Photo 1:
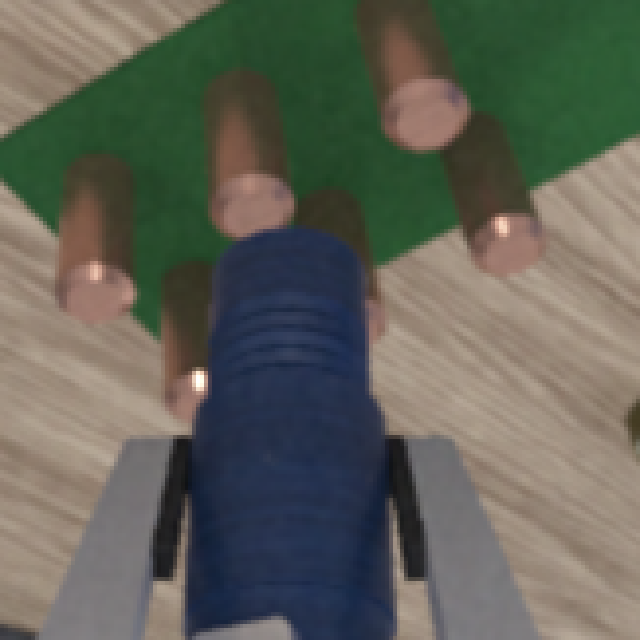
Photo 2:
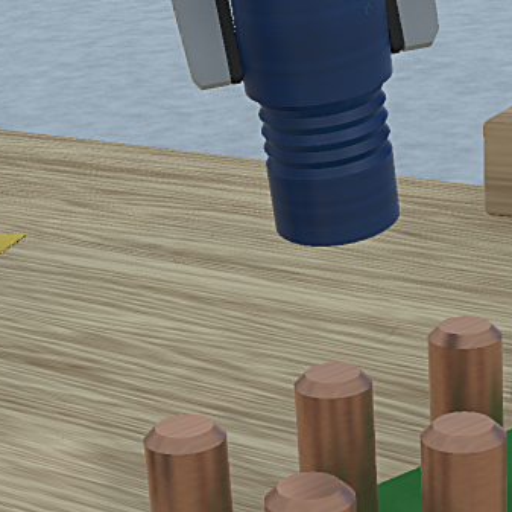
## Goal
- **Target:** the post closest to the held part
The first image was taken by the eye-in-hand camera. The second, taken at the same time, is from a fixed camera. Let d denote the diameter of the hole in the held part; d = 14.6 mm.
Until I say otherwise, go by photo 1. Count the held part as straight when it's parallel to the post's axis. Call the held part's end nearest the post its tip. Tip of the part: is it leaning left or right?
Right.
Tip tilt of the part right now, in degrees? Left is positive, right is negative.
-6°
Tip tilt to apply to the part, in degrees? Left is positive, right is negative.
+6°
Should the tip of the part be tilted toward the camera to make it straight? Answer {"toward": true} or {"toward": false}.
{"toward": false}
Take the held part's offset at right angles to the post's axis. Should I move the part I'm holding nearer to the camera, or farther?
I should move it farther.
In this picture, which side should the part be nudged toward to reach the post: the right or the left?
It should be nudged toward the left.
